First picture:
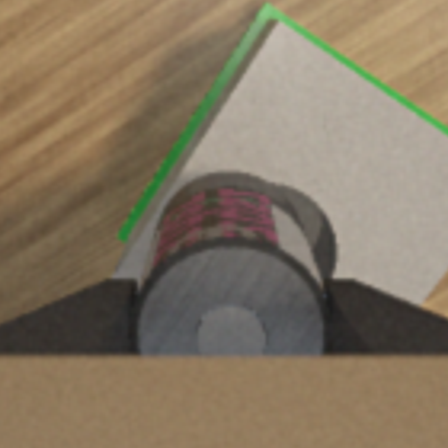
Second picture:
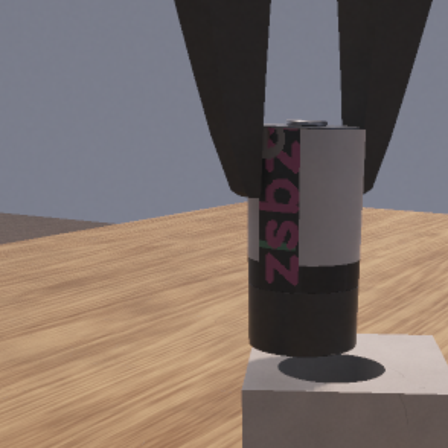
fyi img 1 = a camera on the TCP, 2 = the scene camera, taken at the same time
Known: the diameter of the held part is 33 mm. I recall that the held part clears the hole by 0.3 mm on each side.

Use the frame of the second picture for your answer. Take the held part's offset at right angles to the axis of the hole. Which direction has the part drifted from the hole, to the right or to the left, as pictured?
It has drifted to the left.
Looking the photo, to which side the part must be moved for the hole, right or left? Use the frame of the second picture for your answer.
Right
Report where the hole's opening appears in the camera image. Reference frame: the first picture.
(264, 254)
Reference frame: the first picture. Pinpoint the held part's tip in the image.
(229, 244)
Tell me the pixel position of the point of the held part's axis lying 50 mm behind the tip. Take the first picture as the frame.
(230, 315)
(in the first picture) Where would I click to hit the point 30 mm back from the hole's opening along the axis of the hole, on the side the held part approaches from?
(270, 292)
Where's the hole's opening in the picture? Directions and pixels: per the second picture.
(331, 367)
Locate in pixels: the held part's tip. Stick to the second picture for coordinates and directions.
(302, 343)
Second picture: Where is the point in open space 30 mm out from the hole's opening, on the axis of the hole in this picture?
(334, 268)
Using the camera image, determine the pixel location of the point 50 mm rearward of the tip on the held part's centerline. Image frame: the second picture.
(305, 168)
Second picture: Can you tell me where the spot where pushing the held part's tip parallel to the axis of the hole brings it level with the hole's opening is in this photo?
(302, 367)
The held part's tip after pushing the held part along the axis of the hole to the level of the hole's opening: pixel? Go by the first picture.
(228, 236)
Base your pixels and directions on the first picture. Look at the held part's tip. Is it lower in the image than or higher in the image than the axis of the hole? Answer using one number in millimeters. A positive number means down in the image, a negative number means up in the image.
-4.3
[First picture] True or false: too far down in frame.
False
